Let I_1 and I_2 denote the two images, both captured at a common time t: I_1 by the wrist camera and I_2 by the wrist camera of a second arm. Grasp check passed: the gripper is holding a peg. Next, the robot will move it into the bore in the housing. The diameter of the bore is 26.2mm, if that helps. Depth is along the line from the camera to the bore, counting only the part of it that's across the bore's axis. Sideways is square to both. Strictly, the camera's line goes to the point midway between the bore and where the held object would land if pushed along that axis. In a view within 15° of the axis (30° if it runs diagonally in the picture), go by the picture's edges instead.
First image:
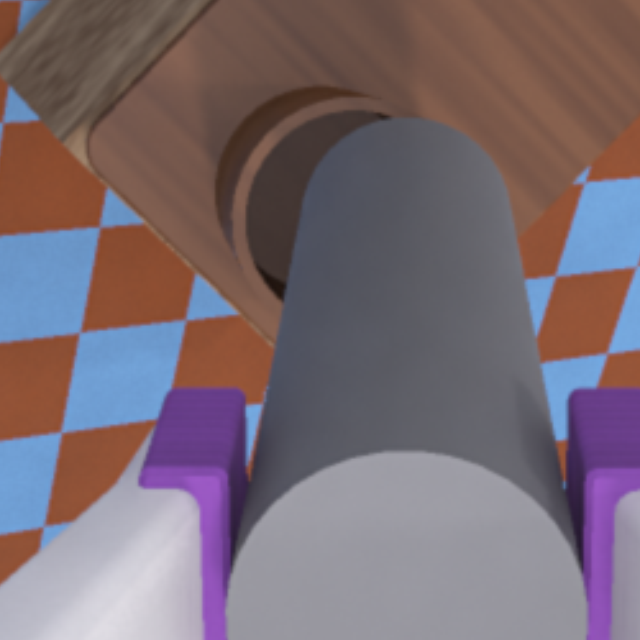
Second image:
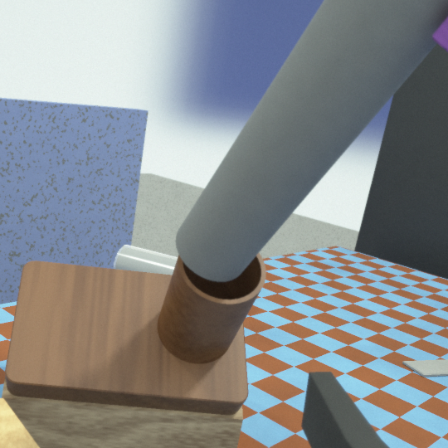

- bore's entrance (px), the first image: (354, 220)
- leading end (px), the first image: (406, 220)
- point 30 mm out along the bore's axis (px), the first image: (385, 245)
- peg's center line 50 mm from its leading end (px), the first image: (406, 342)
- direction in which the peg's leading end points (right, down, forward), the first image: [0.06, -0.31, 0.95]
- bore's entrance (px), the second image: (222, 265)
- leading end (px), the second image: (211, 249)
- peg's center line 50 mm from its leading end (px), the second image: (291, 140)
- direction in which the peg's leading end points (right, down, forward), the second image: [-0.31, 0.52, 0.79]
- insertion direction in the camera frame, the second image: [-0.12, 0.55, 0.83]
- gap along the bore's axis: 2.6 mm
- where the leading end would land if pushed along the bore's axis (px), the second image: (209, 254)
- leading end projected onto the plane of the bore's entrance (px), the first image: (403, 218)
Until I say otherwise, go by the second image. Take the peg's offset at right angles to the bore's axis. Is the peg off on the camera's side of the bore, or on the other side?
the other side
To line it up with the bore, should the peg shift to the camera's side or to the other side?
the camera's side
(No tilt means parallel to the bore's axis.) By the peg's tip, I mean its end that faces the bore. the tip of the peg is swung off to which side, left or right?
left
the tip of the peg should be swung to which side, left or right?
right
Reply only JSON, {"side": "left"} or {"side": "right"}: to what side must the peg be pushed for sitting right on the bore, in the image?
{"side": "right"}
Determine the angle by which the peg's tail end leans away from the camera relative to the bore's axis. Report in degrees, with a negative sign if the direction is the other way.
4
